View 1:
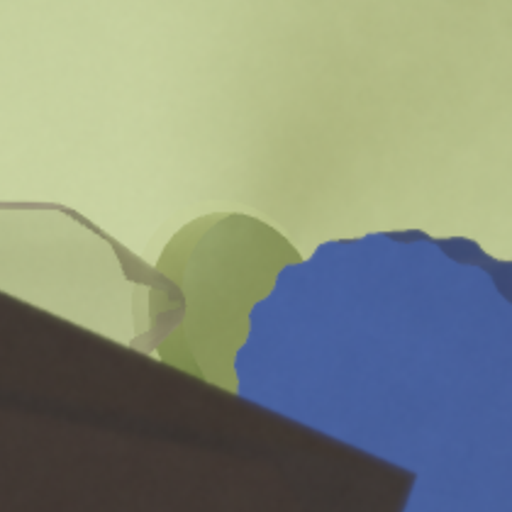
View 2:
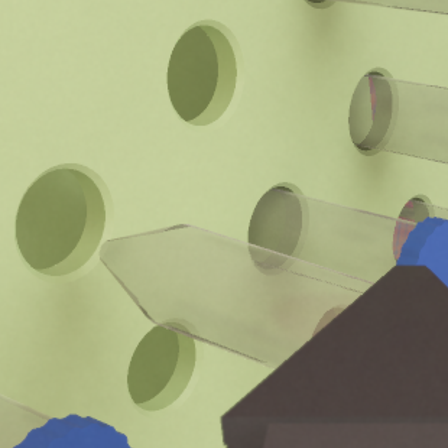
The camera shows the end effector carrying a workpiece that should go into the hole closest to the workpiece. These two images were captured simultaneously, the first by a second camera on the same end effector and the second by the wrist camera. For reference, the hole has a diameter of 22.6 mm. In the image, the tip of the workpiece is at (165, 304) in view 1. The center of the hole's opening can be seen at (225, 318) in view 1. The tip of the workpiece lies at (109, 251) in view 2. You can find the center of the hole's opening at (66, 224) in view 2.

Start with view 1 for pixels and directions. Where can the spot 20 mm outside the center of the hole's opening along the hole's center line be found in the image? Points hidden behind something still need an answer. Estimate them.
(106, 334)

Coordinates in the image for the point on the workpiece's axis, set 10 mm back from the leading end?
(102, 307)

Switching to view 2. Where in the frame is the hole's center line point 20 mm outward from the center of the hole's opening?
(134, 245)

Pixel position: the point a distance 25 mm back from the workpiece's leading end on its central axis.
(201, 284)

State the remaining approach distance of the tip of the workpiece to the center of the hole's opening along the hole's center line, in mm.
12.6 mm

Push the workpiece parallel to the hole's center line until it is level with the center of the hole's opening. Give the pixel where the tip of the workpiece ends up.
(67, 238)

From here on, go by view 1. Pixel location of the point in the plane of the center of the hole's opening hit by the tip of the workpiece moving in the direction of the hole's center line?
(238, 295)

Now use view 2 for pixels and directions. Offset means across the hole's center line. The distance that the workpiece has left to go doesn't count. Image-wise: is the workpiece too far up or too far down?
Too far down

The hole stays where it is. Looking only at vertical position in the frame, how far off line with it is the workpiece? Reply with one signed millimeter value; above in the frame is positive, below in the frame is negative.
-2.8 mm

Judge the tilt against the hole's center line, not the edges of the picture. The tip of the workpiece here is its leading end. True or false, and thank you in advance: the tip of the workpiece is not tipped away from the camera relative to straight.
True

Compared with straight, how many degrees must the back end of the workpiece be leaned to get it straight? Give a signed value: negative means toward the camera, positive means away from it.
-2°

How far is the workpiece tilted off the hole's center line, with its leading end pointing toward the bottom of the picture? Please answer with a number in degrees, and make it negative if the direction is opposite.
-1

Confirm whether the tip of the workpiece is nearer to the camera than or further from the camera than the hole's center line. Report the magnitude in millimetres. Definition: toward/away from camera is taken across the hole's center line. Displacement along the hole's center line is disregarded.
Further, 1.2 mm

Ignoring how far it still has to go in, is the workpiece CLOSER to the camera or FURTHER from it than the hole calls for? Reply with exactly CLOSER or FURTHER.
FURTHER

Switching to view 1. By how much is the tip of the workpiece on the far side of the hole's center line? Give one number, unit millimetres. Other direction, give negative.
-2.2
